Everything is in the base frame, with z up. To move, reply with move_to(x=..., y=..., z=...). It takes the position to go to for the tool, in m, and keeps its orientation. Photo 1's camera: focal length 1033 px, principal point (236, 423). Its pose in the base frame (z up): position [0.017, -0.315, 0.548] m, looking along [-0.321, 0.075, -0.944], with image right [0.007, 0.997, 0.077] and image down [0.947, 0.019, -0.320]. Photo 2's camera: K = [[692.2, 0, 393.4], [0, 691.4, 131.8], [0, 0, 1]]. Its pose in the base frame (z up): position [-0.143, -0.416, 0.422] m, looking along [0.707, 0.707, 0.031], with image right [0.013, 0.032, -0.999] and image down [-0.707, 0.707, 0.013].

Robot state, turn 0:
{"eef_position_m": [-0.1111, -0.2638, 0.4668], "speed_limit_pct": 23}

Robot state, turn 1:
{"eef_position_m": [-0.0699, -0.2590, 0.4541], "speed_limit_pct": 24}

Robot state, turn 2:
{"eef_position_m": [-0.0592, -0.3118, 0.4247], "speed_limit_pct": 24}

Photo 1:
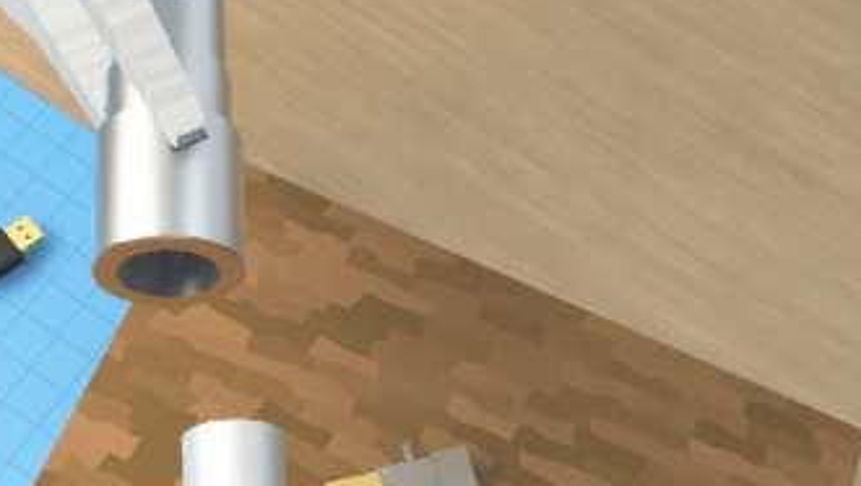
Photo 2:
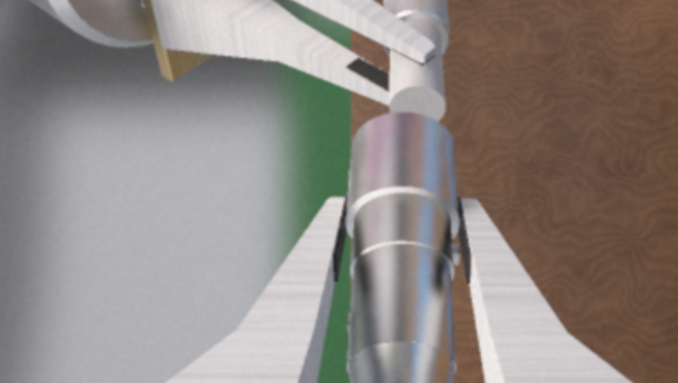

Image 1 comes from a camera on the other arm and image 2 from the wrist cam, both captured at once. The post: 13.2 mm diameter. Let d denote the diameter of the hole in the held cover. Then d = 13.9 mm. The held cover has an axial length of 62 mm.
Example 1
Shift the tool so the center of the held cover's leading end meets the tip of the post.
move_to(x=-0.0378, y=-0.3031, z=0.4216)

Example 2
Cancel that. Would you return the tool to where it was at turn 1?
move_to(x=-0.0699, y=-0.2590, z=0.4541)
